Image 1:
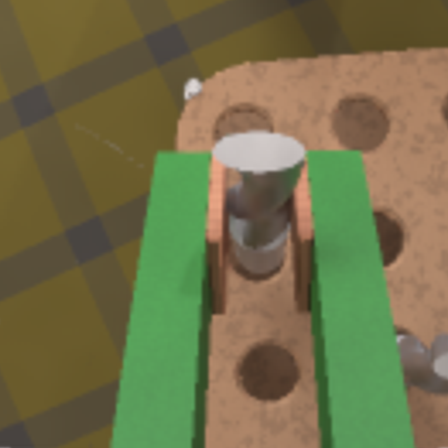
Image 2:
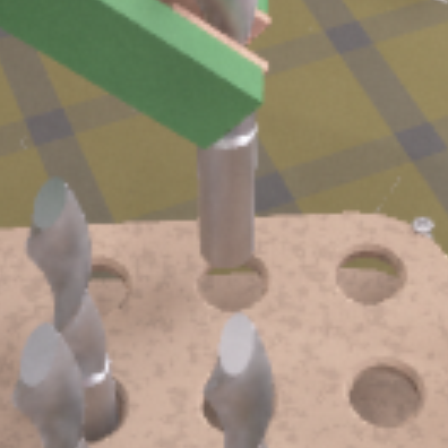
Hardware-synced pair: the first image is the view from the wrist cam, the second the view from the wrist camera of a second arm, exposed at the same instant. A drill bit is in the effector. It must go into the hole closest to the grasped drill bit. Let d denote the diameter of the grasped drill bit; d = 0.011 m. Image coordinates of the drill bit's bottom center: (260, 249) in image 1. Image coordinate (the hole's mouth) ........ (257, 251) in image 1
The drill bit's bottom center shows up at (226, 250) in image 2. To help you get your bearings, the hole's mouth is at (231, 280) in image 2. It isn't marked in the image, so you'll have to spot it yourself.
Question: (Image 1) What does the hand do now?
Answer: It's lined up and straight, so push it straight in.
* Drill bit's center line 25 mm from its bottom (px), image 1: (260, 230)
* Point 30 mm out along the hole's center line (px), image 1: (260, 233)
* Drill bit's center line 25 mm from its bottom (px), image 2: (226, 166)
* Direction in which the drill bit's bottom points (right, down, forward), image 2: [-0.03, 0.72, 0.70]
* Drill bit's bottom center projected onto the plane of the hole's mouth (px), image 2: (228, 281)
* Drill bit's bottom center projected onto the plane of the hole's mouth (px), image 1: (259, 254)
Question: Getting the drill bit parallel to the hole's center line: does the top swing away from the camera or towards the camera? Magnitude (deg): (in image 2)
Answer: 1.5° towards
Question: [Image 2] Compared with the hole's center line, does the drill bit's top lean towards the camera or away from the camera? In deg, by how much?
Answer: 1.5° away
